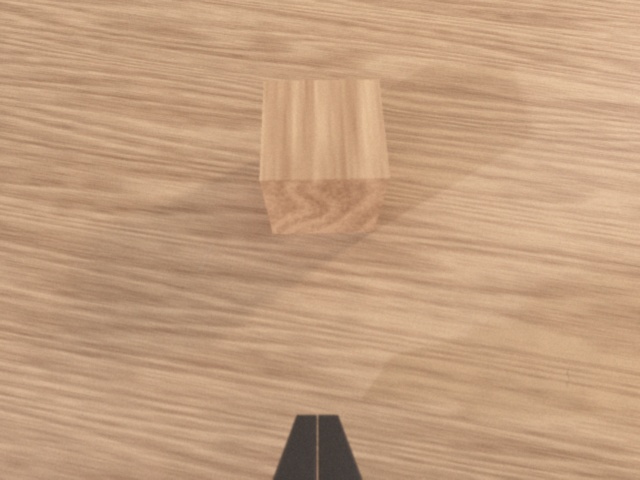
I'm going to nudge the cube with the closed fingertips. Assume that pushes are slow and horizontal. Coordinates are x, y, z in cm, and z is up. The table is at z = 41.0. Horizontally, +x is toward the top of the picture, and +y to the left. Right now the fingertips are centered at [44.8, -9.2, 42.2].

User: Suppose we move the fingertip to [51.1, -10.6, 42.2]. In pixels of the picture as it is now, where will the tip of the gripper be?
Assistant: [362, 203]

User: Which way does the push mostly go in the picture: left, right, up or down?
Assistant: up

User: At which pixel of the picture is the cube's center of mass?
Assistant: [322, 161]

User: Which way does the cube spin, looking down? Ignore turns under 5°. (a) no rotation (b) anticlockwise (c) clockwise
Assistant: b

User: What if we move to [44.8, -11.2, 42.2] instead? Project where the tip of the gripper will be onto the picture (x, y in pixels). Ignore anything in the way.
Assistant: [398, 426]

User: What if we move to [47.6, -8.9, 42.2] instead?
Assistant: [304, 314]

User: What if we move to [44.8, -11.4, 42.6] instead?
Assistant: [409, 427]
